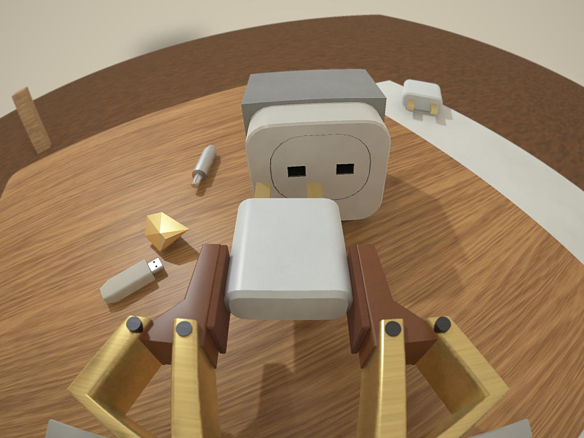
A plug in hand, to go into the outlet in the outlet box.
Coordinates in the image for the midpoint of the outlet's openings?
(321,170)

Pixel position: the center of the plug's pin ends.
(288,185)

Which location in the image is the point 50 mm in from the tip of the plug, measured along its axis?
(288,279)

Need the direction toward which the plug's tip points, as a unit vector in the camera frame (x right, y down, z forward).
[-0.01, -0.69, 0.72]

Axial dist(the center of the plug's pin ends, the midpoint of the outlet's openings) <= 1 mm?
no

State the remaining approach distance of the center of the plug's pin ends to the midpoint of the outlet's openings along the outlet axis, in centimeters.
0.65 cm

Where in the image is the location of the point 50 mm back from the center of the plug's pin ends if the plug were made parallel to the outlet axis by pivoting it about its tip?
(290,279)

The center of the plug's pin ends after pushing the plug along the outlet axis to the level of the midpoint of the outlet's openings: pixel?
(288,176)

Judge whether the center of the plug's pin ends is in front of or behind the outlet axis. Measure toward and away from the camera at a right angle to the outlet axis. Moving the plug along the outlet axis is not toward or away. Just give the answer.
behind

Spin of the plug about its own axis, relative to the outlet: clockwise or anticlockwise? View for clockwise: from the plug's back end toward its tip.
clockwise
